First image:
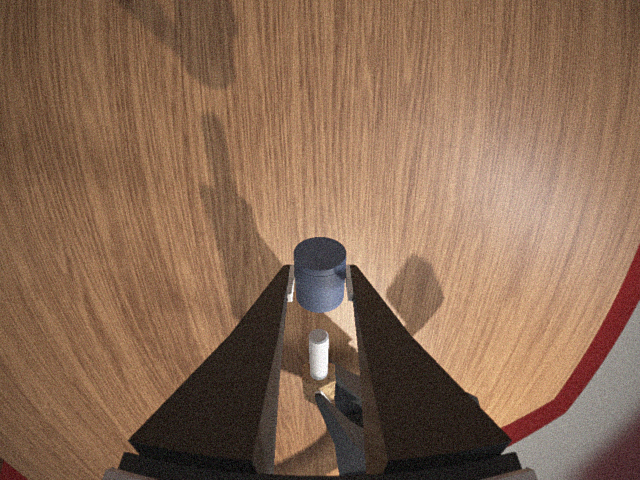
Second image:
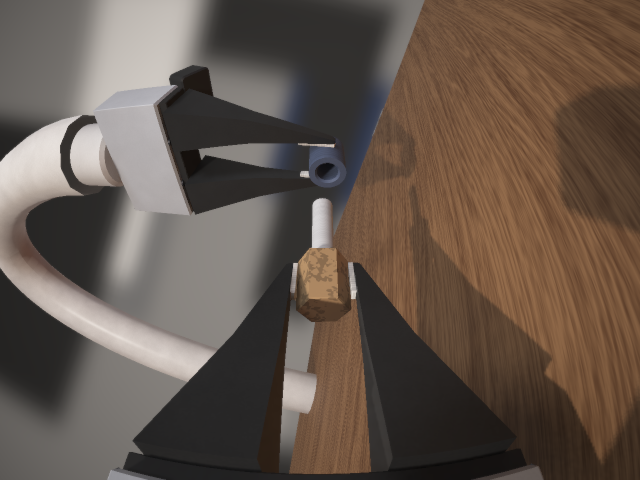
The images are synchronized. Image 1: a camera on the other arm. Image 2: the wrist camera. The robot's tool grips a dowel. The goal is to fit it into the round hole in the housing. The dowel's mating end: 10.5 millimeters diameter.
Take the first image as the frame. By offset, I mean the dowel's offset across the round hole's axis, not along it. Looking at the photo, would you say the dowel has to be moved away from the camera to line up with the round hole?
Yes

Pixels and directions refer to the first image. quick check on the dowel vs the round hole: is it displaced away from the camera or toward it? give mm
toward the camera, 3.2 mm

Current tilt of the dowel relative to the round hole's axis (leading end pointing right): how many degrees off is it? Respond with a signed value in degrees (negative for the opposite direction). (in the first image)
0
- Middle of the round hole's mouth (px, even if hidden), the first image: (320, 294)
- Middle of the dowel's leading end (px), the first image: (318, 335)
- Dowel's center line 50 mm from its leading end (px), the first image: (318, 381)
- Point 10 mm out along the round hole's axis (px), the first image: (320, 308)
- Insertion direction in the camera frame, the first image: [0.00, -0.80, -0.60]
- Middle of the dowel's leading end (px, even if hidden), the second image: (322, 204)
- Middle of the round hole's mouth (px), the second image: (327, 173)
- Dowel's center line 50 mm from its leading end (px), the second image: (323, 281)
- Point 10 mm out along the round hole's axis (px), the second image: (327, 183)
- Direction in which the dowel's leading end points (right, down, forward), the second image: [0.00, -0.74, 0.67]
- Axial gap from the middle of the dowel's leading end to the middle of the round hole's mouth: 27.2 mm
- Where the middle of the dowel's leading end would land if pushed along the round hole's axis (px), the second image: (322, 174)
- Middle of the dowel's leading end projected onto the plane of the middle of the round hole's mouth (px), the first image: (318, 299)
